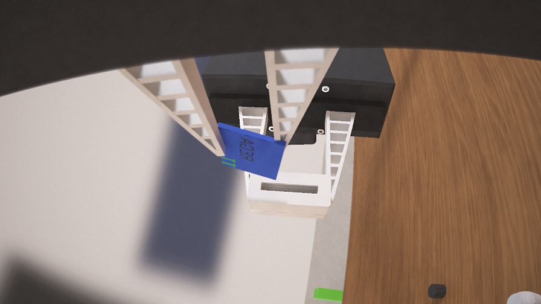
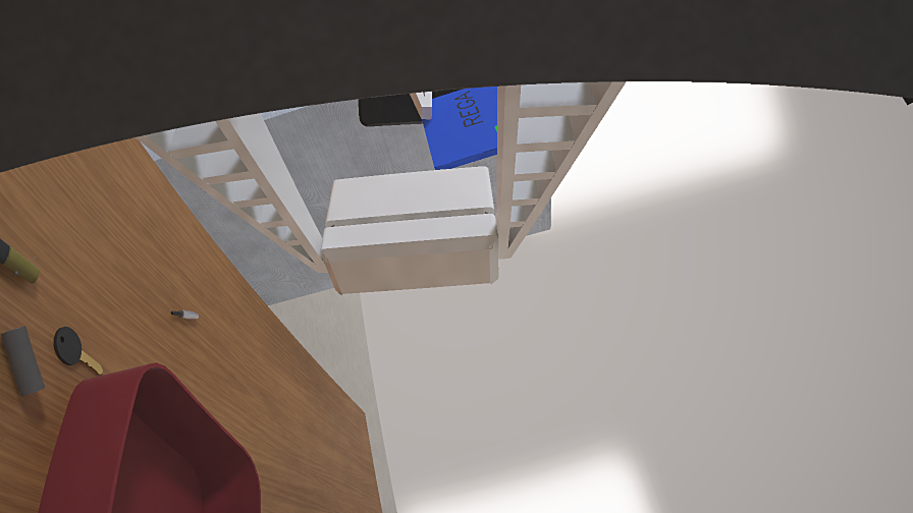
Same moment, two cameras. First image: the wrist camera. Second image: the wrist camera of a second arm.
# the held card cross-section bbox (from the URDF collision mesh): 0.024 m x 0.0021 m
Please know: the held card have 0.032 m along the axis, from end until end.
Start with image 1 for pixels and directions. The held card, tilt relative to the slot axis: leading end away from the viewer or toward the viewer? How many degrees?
Away, 2°
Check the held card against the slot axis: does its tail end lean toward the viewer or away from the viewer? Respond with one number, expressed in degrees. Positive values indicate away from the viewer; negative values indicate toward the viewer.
-2
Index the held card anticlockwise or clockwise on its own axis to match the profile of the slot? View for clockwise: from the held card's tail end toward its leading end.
Anticlockwise
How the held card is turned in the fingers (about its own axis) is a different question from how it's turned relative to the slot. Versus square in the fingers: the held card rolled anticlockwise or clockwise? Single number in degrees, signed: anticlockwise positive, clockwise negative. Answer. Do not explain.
-18
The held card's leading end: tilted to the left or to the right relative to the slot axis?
Left
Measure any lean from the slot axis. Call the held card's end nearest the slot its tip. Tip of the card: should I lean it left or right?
Right.
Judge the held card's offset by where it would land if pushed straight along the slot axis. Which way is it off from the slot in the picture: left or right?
Left
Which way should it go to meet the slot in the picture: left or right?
Right
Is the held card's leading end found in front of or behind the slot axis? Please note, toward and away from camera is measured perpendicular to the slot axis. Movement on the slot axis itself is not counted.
Behind
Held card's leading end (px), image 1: (249, 170)
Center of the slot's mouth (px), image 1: (289, 188)
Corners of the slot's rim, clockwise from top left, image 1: (261, 182), (318, 186), (317, 193), (260, 189)
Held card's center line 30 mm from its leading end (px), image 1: (251, 136)
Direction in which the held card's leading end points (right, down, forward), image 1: [-0.08, 0.44, 0.90]
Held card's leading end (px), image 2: (481, 156)
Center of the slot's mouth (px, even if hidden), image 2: (413, 196)
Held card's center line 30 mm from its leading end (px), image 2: (458, 96)
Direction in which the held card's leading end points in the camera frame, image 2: [0.19, 0.73, -0.65]
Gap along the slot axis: 8.9 mm
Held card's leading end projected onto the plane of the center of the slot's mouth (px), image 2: (484, 179)
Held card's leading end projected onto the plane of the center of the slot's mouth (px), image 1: (252, 178)
